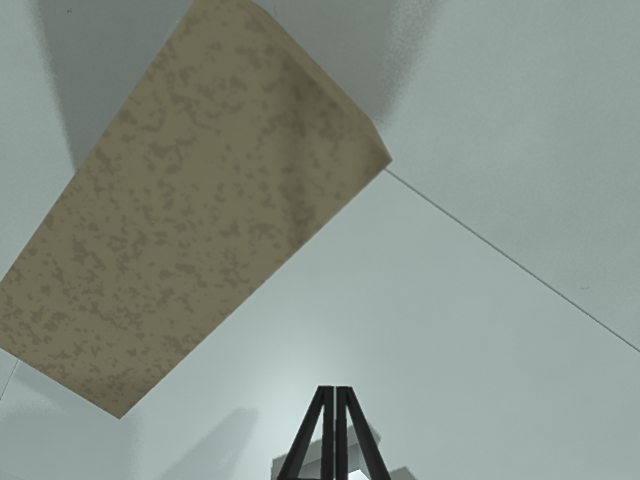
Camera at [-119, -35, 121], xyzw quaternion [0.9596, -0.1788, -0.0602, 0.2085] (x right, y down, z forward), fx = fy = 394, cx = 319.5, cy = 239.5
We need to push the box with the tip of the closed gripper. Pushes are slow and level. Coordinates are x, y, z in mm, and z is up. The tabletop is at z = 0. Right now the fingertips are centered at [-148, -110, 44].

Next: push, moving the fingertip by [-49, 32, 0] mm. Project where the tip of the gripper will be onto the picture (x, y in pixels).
[112, 352]

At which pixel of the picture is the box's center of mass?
[193, 211]

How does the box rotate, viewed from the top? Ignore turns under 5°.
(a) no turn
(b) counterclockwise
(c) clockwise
c

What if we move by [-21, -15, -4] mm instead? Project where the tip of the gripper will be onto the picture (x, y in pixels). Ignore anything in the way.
[285, 434]

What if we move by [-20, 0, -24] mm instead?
[277, 350]

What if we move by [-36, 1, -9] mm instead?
[221, 394]

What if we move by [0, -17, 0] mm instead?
[356, 435]

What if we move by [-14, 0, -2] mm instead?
[286, 398]
